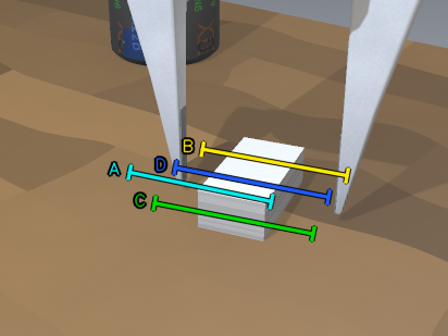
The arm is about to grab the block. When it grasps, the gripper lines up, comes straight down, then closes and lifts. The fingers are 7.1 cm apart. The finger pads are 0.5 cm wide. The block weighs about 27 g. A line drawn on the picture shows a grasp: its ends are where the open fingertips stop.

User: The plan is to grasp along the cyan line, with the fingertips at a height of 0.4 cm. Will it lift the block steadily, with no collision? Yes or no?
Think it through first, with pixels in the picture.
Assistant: Open fingertips: [129, 172] and [271, 201]
Way in: a finger hits the block at [275, 171].
Answer: No
